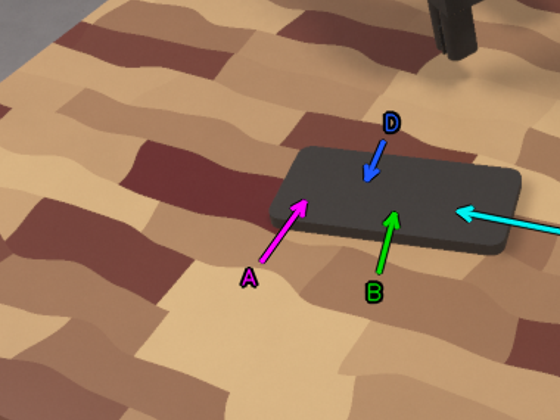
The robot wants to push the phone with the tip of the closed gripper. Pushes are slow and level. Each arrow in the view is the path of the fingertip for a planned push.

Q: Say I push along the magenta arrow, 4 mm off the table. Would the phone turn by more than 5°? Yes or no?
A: Yes
